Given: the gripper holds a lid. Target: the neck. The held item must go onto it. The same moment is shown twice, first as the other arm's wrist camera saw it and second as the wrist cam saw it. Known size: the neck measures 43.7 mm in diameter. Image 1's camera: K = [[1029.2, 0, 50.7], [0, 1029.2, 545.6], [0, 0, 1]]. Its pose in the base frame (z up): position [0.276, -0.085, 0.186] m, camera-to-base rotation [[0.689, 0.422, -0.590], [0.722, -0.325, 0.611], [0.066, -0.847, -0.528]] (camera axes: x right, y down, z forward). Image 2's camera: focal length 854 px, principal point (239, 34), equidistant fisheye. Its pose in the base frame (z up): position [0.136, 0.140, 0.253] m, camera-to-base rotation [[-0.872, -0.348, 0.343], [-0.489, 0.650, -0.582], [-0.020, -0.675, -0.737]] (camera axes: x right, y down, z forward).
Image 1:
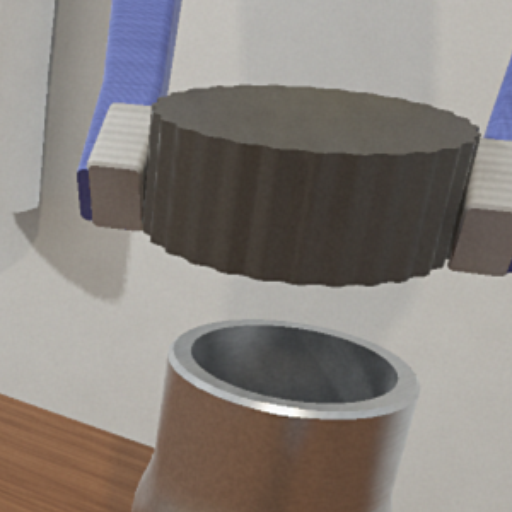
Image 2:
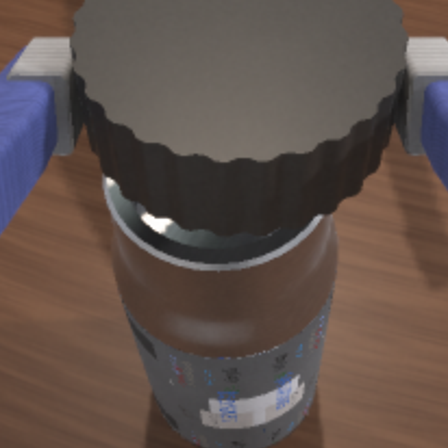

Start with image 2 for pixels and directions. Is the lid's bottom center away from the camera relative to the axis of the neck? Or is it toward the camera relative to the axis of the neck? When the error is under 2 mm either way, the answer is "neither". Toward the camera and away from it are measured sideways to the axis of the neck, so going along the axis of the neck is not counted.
Toward
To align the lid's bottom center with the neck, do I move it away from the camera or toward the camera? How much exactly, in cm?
Away, 0.27 cm
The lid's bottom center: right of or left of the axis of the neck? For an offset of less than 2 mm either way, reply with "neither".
Right
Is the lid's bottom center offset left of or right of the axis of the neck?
Right
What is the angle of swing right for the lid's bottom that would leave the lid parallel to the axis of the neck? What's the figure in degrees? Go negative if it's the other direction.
1
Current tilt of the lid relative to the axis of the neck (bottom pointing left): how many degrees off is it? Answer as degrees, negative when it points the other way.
1
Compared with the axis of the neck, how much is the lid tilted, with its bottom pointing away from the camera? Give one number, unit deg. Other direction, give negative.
-2
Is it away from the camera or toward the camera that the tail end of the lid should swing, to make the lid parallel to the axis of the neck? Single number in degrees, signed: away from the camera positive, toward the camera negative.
-2
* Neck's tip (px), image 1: (293, 361)
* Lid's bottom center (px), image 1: (292, 234)
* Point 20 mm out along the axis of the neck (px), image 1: (316, 246)
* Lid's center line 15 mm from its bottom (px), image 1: (308, 139)
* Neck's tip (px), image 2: (218, 164)
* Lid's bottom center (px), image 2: (239, 106)
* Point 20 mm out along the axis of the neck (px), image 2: (213, 98)
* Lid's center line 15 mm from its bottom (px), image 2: (239, 43)
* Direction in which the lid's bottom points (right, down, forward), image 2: [0.00, 0.71, 0.71]
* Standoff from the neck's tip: 2.08 cm
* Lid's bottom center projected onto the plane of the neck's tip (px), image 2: (241, 175)
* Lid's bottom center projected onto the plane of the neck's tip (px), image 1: (270, 352)
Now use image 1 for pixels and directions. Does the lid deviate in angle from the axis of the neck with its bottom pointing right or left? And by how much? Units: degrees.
Right, 1°
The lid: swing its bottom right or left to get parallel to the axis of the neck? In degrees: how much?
Left, 1°
